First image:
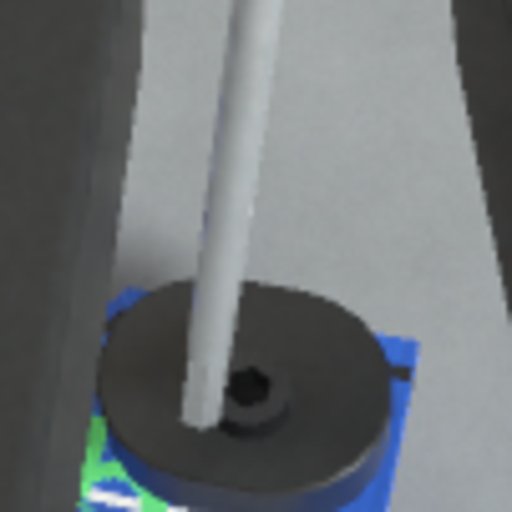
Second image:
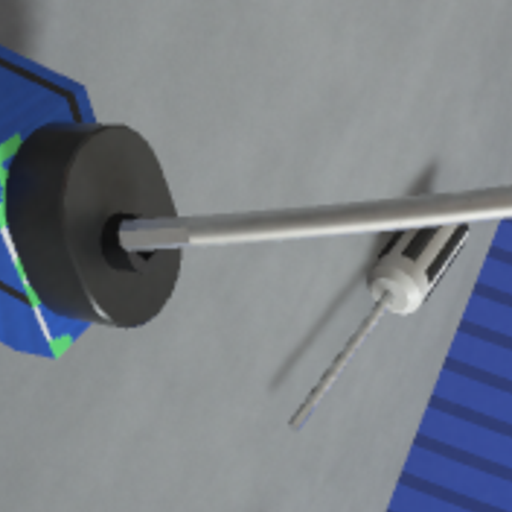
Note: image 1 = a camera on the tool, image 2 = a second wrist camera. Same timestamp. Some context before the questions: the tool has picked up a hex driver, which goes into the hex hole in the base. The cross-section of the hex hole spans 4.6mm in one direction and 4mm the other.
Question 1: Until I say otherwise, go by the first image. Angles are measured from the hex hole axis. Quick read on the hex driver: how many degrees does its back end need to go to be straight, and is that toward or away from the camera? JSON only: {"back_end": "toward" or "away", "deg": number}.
{"back_end": "toward", "deg": 18}
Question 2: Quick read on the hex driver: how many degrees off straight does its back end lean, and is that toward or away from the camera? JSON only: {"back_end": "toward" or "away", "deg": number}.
{"back_end": "away", "deg": 18}
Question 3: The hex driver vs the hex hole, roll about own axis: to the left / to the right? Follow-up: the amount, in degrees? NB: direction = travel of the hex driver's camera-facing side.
Unclear from this view: somewhere between 8 degrees left and 20 degrees right. I'd look again from closer, or from another side.
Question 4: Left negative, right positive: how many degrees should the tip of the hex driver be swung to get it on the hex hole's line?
9°
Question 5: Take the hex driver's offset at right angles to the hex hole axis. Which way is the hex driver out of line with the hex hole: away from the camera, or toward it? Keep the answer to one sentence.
It is out of line toward the camera.
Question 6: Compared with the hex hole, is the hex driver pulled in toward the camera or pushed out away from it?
Pulled in
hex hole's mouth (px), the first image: (248, 387)
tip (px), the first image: (199, 414)
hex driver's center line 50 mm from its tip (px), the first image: (252, 38)
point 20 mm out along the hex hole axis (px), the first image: (242, 311)
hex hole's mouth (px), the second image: (145, 244)
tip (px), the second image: (123, 236)
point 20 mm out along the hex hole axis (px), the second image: (264, 255)
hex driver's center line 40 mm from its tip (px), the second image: (417, 211)
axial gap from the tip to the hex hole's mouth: 1 mm
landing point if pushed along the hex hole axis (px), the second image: (119, 235)
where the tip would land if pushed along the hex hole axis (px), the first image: (199, 417)
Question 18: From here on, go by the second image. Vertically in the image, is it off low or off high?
High
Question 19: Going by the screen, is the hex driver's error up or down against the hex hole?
The error is up on the screen.
